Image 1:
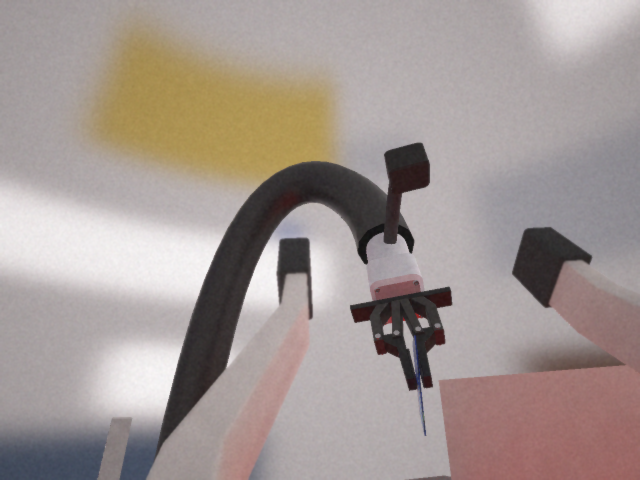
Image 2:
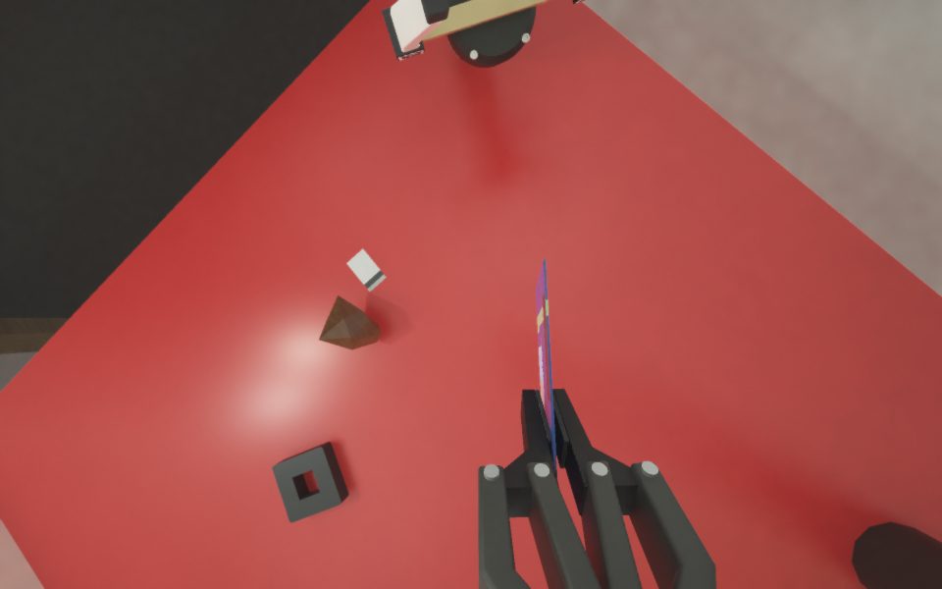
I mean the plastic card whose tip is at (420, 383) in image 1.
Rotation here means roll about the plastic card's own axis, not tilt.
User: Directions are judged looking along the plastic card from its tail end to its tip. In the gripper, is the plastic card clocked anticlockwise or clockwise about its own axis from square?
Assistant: Anticlockwise
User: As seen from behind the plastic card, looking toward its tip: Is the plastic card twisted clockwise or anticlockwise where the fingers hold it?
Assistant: Anticlockwise
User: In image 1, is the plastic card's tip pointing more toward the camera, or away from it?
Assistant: Toward
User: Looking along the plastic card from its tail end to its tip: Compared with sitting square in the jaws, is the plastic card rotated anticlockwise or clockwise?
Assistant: Anticlockwise
